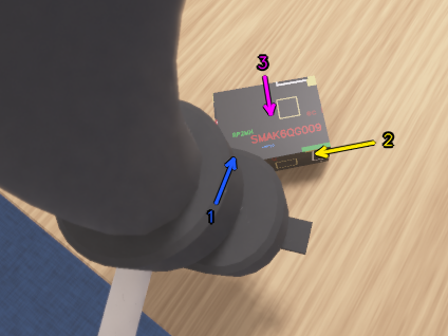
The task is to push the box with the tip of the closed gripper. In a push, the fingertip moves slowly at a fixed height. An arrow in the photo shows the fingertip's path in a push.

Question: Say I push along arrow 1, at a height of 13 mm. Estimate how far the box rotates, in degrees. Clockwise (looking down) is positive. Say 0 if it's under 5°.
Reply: 11
